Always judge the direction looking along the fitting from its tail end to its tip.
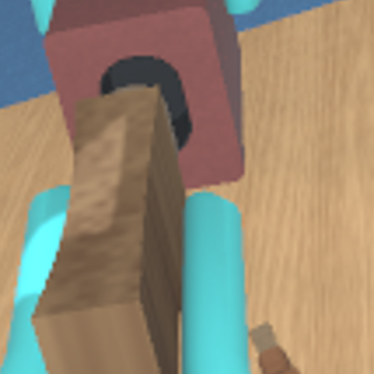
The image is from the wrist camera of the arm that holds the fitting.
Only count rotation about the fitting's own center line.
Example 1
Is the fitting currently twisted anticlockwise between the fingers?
yes
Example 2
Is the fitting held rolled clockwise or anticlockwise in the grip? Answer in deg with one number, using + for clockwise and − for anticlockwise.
-16
